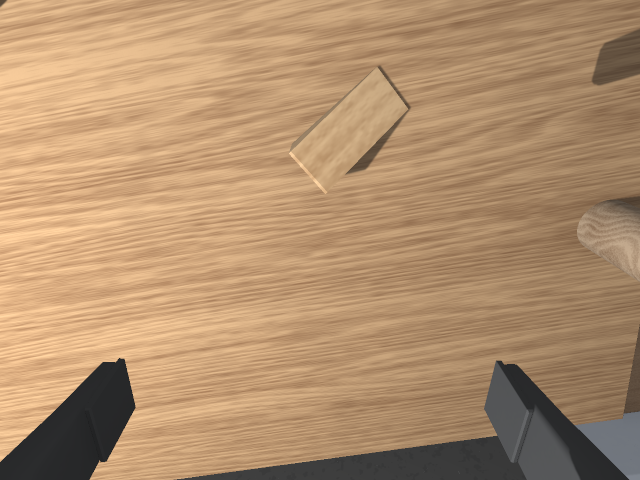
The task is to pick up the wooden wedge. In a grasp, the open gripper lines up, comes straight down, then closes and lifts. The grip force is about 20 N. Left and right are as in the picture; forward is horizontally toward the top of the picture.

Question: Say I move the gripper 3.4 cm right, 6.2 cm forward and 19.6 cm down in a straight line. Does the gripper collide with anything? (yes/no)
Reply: no
